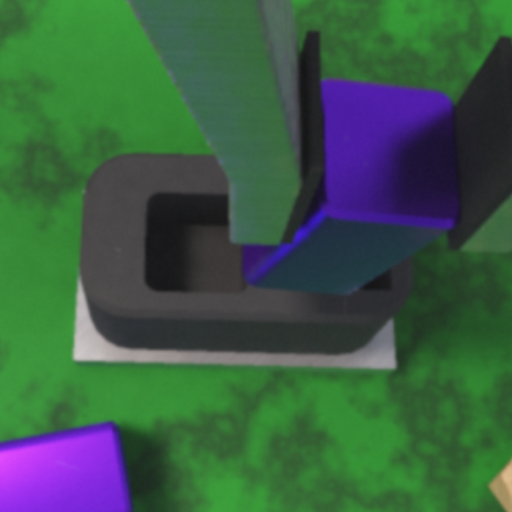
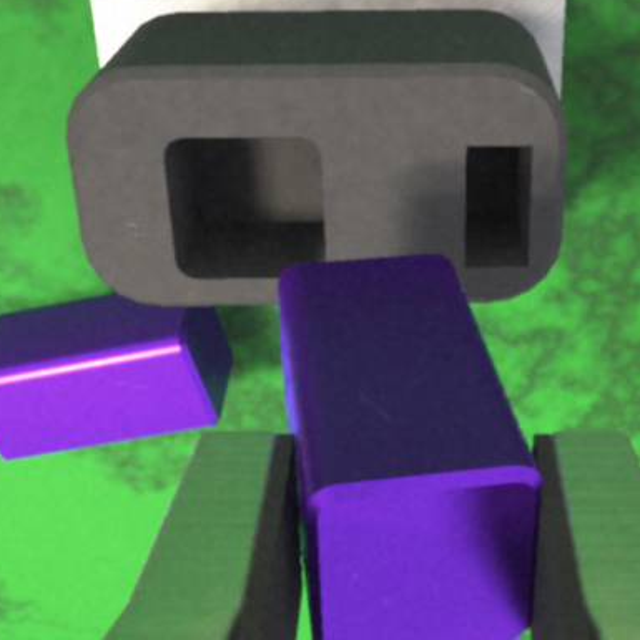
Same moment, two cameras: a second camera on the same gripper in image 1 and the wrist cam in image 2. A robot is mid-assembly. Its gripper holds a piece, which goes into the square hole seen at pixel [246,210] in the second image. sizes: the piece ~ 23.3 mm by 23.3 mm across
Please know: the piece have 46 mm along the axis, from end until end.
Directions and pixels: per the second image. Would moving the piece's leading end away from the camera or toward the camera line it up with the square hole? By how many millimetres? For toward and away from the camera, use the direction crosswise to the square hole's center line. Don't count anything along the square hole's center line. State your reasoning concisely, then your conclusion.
The second image: tip at (367,330), square hole at (246,210)
The first image: tip at (298,235), square hole at (197,241)
Let g be the gap along the axis, d the offset away from the second image's camera, and s the offset to the right in the second image
s ≈ 20.3 mm
In the second image it looks 10.3 mm out along the axis: 0.43 g + 0.9 d - 0.13 s = 10.3
In the first image it looks 3.9 mm out along the axis: 0.32 g - 0.94 d - 0.11 s = 3.9
Solving: g = 25.5 mm, d = 2.2 mm
=> Toward, 2.2 mm
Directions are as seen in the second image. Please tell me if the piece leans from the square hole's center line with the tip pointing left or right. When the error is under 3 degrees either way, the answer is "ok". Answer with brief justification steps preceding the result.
Tip at (367,330)
30 mm back along its center line: (401,471)
If it were straight, that would be at (356,466)
The difference has a component of 45.6 px right
At about 8.96 px/mm, that's 45.6 / 8.96 = 5.1 mm
Its rear end leans asin(5.1 / 30) = 10° that way, so its tip points left
=> Left
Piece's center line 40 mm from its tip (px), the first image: (375,163)
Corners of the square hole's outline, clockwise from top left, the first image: (146,191), (249,194), (249,294), (143,291)
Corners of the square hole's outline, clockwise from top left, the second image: (161,138), (320,136), (327,278), (177,279)
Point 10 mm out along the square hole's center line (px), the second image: (237,237)
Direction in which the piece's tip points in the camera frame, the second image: [-0.17, -0.45, 0.88]
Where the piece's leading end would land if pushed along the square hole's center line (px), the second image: (373,248)
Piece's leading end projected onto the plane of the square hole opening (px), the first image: (282,272)
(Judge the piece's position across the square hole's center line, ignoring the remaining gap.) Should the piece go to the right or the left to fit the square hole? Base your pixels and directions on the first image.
It should go to the left.
